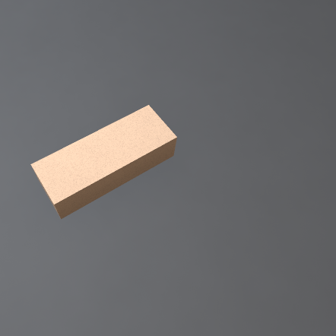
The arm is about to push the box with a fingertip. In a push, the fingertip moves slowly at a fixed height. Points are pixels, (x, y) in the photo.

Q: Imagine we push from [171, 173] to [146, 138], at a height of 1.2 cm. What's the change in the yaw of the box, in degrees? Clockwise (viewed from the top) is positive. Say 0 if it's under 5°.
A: -29
